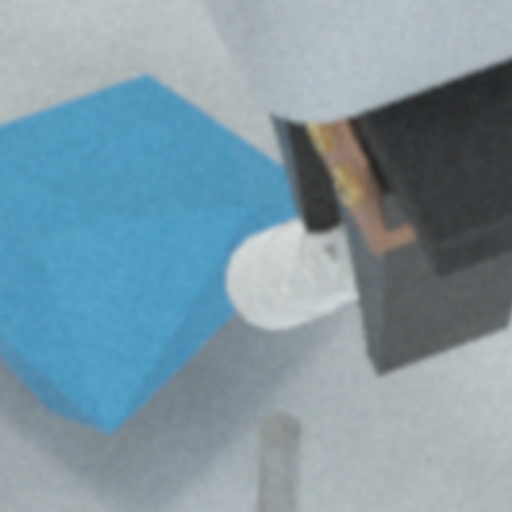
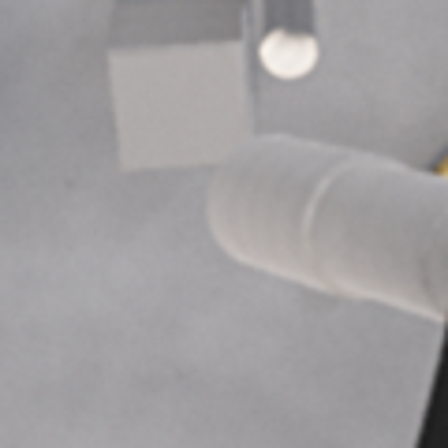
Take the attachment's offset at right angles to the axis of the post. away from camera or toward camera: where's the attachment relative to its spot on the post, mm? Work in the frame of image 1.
away from camera, 2.5 mm

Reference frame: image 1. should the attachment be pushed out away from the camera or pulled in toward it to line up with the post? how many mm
pulled in toward the camera, 2.5 mm

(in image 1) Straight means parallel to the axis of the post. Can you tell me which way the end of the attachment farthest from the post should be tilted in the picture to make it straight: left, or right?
Left

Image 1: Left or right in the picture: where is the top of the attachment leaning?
Right

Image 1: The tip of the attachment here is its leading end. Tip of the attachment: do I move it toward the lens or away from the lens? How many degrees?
Toward the lens, 32°

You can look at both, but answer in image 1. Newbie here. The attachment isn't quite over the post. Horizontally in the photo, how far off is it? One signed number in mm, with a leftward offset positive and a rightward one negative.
+1.6 mm
